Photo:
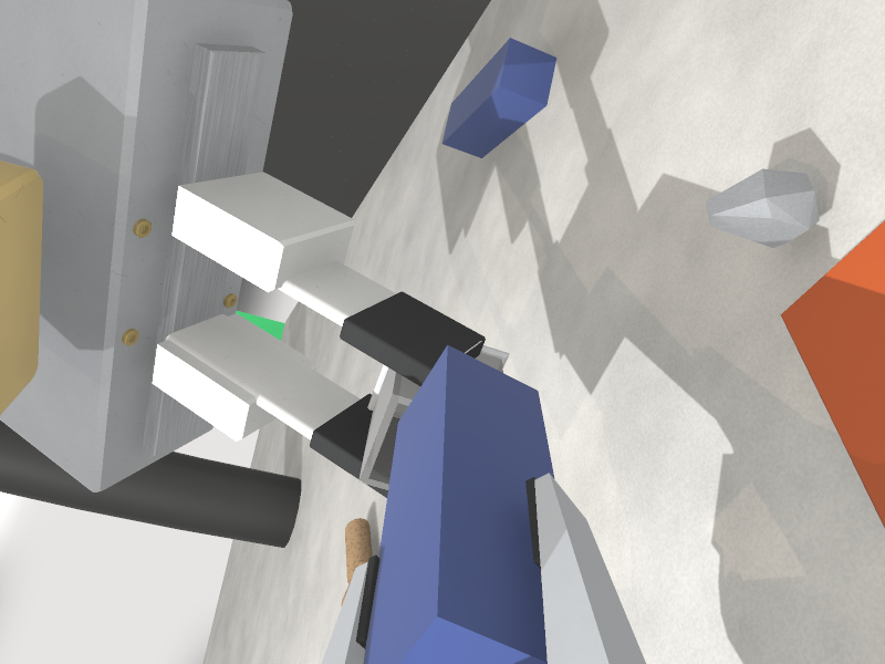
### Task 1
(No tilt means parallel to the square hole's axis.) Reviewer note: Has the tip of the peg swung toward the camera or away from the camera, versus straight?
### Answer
The tip has swung 3° away from the camera.
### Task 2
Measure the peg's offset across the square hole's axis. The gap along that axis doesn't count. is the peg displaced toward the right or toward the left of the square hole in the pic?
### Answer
toward the right
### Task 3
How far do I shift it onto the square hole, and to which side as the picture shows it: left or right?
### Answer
8 mm to the left
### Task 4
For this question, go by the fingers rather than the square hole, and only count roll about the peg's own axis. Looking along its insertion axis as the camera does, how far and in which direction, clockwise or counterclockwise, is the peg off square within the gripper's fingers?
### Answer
It's 26° counterclockwise off square in the fingers.
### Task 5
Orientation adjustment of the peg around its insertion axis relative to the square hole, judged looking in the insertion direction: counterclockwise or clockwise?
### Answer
counterclockwise
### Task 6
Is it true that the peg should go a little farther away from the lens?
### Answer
Yes
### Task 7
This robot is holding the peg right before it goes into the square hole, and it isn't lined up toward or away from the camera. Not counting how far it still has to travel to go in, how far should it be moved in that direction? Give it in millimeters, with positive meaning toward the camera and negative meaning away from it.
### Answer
-16 mm
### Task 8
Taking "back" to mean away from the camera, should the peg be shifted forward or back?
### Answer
back
